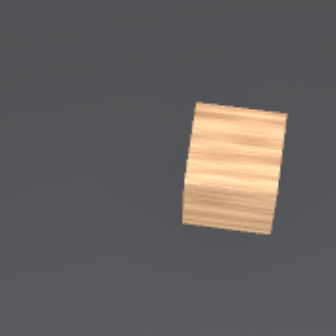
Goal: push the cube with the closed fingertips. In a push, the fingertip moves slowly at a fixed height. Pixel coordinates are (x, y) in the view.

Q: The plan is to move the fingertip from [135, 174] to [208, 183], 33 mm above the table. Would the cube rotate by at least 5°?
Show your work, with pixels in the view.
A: In the view, it goes mostly right.
The center of mass is at [233, 169]. Projected to the push's height, it's at [235, 153].
The push's line passes below the center of mass.
Pushing right, below the center of mass, turns it counterclockwise.
Answer: Yes.
